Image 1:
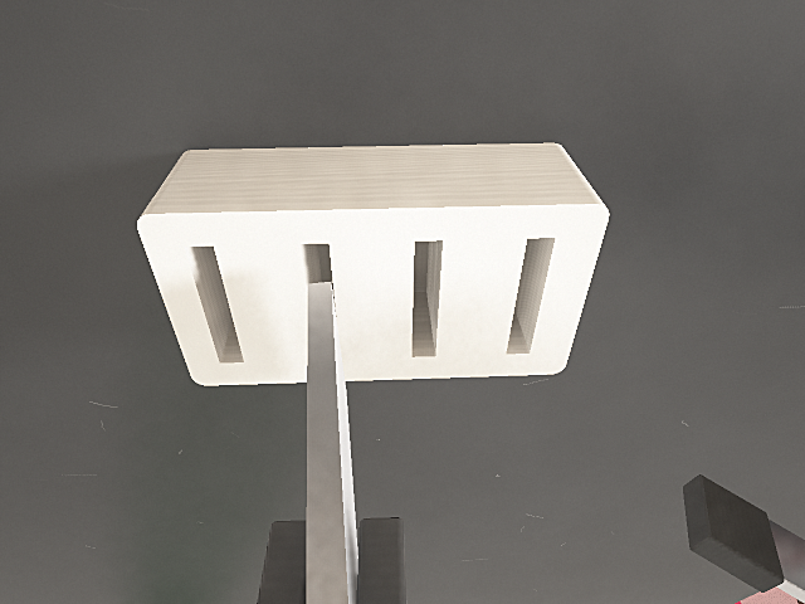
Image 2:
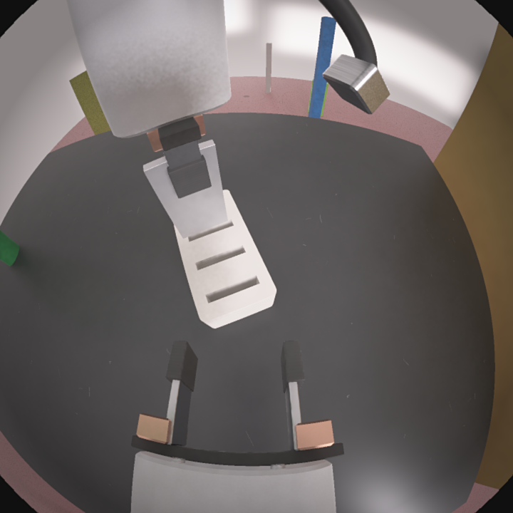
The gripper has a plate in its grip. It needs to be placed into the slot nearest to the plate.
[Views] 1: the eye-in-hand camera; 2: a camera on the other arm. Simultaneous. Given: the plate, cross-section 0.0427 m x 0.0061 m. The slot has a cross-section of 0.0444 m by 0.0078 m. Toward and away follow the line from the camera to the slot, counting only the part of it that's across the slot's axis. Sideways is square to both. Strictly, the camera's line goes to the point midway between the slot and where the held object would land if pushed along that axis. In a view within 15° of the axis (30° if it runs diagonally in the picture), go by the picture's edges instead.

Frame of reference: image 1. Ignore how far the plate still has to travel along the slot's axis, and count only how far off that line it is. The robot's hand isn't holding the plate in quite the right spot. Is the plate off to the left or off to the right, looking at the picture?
It's off to the right.
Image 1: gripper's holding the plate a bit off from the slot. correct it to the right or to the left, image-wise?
to the left
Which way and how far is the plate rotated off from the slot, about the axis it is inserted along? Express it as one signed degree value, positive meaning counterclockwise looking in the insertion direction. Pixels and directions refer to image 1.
+2°
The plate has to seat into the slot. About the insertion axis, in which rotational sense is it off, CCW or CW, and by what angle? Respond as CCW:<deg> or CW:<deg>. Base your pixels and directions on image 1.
CCW:2
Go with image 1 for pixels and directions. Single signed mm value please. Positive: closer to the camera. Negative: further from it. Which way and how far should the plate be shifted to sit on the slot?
3
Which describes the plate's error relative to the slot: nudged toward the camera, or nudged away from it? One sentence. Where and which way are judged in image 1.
It's nudged away from the camera.
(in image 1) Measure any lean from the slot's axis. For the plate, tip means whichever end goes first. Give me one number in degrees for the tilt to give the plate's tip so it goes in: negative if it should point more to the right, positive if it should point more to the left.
-5°
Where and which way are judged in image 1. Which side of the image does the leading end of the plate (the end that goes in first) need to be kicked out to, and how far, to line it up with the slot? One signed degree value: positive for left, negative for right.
-5°
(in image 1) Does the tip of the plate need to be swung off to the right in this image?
Yes.
